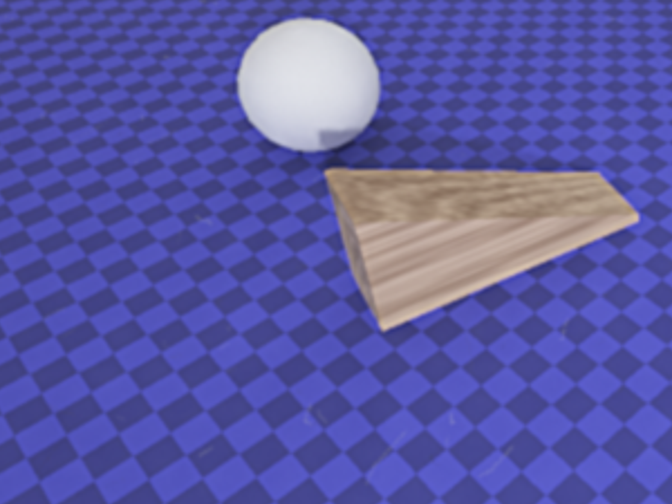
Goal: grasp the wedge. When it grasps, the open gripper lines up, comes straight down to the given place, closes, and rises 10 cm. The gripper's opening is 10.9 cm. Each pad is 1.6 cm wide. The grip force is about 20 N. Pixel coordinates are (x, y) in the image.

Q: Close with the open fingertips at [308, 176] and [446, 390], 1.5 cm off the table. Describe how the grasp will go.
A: It's held firmly, and lifts cleanly.
